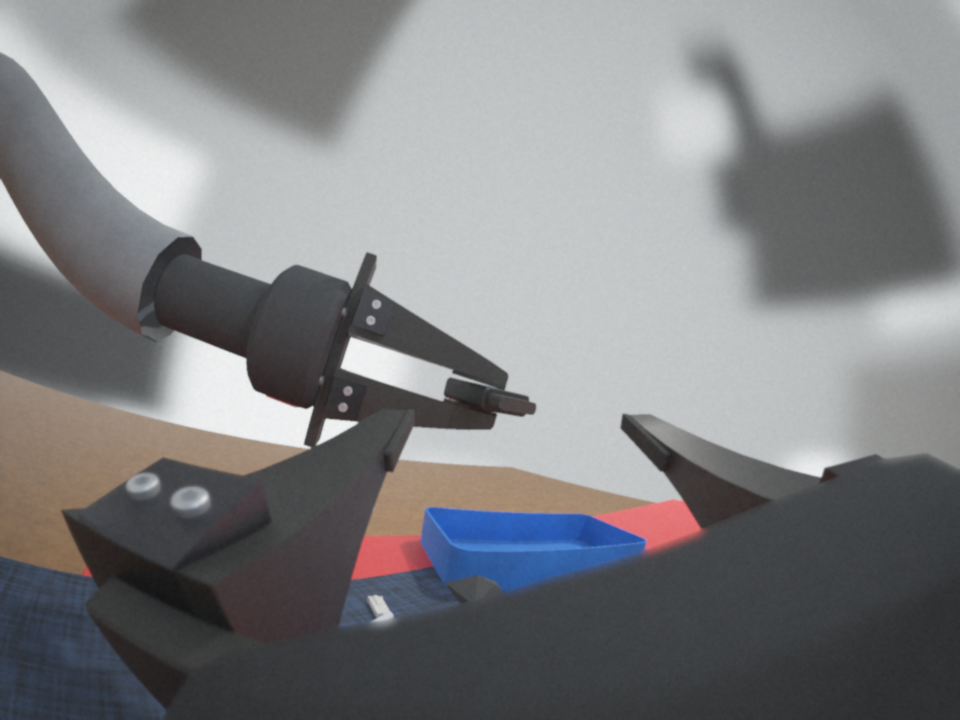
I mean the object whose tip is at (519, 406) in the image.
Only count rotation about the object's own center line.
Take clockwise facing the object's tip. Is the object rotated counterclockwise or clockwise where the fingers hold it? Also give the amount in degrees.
counterclockwise, 4°
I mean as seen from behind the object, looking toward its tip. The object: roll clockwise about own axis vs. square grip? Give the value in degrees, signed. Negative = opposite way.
+4
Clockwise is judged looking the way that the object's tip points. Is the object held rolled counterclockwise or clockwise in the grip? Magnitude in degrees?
clockwise, 4°
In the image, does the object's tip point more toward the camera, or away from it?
toward
